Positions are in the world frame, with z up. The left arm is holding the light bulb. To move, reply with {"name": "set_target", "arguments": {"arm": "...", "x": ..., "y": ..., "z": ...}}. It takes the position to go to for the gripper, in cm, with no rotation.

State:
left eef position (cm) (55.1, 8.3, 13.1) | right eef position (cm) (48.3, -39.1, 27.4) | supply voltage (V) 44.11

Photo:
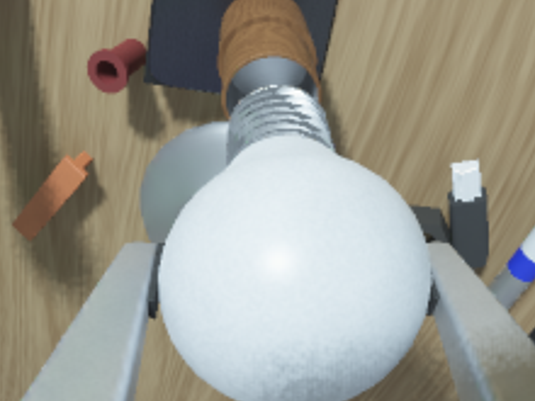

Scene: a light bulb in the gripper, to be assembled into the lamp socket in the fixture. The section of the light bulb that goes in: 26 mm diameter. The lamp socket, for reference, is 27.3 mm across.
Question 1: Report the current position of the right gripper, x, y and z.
(48.3, -39.1, 27.4)
